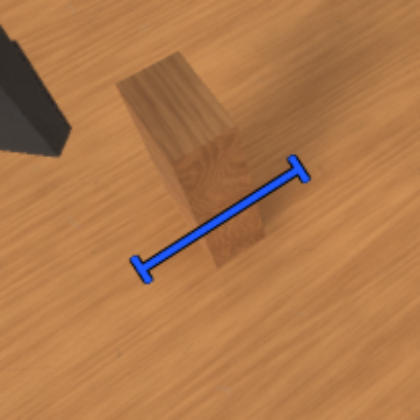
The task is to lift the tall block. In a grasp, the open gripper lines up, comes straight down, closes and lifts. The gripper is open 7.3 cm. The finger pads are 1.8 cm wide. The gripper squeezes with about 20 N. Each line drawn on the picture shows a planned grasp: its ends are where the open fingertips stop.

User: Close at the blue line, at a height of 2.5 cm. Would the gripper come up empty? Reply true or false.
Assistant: false
